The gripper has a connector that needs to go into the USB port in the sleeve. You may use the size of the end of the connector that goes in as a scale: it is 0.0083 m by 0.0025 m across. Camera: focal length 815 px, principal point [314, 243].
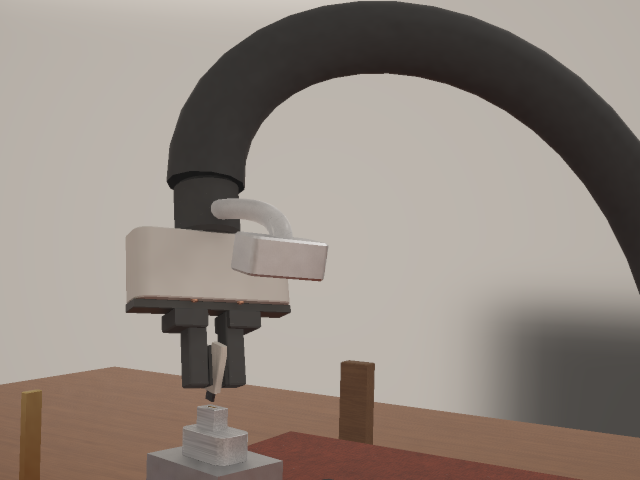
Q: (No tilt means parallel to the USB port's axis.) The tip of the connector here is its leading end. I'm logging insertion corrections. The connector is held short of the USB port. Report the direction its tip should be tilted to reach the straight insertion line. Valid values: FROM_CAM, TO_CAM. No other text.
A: TO_CAM
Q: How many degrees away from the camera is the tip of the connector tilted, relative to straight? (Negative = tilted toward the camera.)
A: 9°
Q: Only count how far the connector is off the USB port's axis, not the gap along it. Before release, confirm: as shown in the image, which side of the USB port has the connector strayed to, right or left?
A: Left
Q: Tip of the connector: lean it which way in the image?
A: Right
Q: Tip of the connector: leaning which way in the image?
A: Left
